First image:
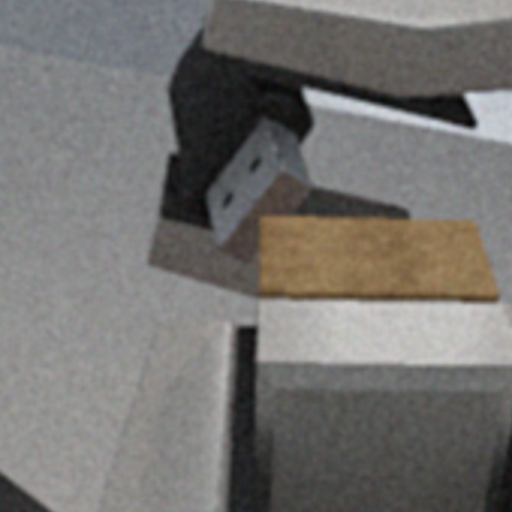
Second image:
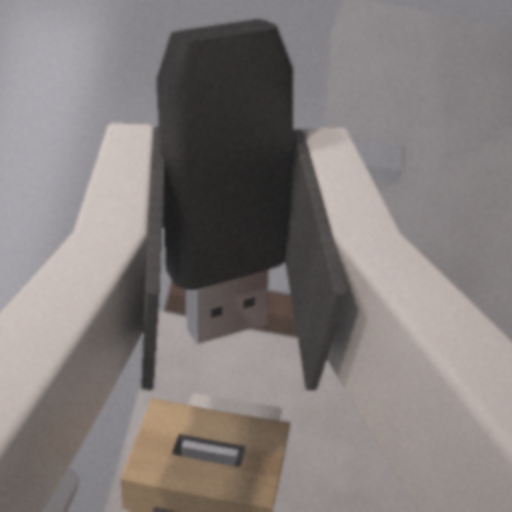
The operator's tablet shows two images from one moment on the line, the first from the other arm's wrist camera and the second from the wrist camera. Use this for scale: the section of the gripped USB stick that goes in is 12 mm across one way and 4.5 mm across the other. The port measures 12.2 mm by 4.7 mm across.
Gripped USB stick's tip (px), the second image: (226, 327)
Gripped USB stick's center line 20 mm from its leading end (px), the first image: (241, 132)
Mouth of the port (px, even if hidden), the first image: (359, 345)
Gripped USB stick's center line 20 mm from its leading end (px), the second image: (227, 221)
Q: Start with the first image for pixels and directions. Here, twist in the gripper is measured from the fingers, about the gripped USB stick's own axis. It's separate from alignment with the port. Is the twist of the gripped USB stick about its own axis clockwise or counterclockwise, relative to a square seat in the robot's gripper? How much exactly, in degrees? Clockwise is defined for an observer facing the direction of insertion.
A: 20 deg counterclockwise
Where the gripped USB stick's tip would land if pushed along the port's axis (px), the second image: (217, 411)
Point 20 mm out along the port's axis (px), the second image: (216, 385)
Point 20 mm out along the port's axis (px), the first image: (347, 241)
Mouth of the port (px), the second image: (209, 450)
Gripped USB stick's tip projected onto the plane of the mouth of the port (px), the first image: (263, 339)
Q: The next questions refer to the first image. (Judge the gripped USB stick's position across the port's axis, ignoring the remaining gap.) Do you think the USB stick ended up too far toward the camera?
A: Yes
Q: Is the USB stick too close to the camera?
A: Yes.
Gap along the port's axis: 24.3 mm
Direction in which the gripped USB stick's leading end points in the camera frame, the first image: [0.06, 0.45, -0.89]
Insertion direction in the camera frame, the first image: [-0.09, 0.38, -0.92]
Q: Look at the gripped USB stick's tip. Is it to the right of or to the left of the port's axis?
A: Left
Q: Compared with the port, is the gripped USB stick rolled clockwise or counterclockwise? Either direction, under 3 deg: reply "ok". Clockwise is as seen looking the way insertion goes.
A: Counterclockwise
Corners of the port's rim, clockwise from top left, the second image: (178, 433), (246, 445), (241, 467), (171, 454)
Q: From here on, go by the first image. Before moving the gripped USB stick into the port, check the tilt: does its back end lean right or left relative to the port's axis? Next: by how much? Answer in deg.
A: 8 deg left
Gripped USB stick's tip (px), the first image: (265, 218)
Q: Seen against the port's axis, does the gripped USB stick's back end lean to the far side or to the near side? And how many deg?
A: 5 deg to the near side
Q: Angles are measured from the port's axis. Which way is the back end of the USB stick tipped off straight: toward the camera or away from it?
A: The back end is tipped toward the camera.
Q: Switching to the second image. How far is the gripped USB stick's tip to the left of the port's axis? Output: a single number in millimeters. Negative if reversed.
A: -0.8
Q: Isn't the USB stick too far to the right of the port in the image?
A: Yes
